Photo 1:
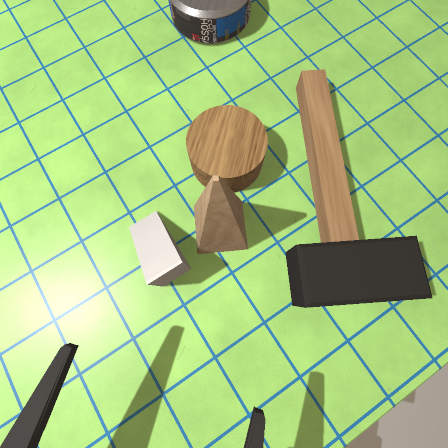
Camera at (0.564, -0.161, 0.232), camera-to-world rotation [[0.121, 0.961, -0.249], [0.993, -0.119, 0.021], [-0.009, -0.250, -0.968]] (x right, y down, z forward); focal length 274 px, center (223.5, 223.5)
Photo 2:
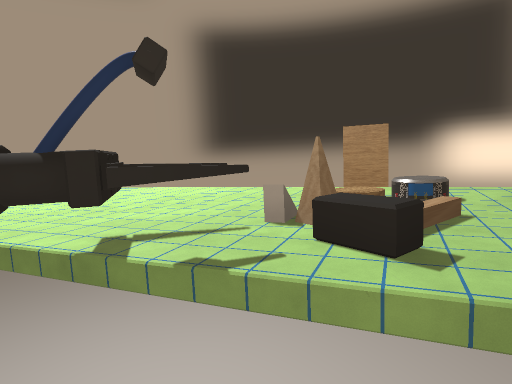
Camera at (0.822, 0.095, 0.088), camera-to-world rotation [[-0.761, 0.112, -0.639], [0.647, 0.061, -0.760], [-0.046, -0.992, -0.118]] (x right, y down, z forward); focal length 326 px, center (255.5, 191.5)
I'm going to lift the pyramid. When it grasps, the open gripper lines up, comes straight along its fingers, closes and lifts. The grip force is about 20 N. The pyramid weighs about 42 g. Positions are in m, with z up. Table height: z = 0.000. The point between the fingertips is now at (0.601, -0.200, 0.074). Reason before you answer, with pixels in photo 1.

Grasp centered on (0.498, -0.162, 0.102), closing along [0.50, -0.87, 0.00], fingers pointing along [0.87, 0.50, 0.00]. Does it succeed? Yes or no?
Open fingertips: (128, 219) and (284, 113)
Their height above the table: 0.102 m
Way in: clear.
Between the pads: nothing. They close 0.005 m short of it.
Answer: No
